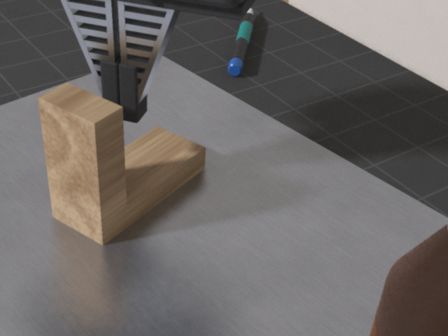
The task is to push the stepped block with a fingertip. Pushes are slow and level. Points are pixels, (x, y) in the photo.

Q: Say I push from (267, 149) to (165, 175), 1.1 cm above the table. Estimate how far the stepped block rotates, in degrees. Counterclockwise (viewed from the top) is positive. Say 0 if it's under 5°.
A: 18
